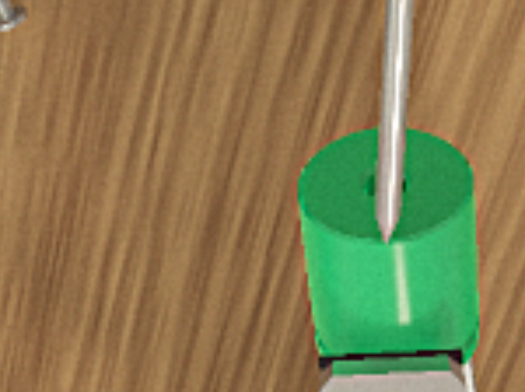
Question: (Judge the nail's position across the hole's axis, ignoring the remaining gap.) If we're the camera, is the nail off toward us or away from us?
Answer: toward us

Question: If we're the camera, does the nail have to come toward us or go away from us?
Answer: away from us

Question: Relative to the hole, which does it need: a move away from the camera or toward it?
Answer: away

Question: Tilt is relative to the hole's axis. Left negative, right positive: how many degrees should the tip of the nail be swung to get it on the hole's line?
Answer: 6°

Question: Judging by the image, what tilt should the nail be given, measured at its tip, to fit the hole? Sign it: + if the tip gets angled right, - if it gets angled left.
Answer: 6°

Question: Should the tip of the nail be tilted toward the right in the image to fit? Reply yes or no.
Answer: yes
